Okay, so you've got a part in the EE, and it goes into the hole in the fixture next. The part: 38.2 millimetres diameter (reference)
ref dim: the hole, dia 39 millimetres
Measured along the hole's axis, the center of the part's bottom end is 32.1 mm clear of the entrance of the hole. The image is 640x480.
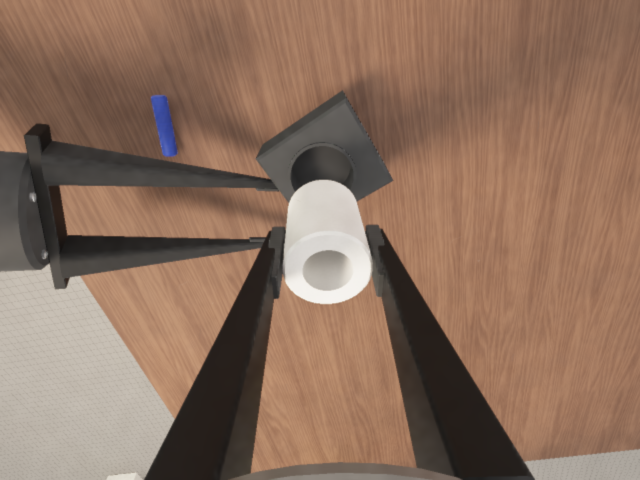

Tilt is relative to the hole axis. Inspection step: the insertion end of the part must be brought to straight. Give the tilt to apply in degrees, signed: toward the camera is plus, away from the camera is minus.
-2°

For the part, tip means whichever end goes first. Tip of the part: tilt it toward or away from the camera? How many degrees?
Away, 2°
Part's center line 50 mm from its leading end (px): (327, 267)
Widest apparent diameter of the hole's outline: 63 px
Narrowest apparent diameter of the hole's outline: 59 px
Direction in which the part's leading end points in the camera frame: [-0.03, -0.52, 0.85]
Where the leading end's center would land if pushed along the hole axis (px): (322, 189)
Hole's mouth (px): (322, 177)
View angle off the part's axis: 28°
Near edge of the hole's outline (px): (321, 146)
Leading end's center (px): (323, 212)

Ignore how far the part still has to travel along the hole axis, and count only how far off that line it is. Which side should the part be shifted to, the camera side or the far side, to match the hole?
The camera side, 8.3 mm.

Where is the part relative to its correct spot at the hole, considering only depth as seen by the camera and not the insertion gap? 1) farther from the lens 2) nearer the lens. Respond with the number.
1
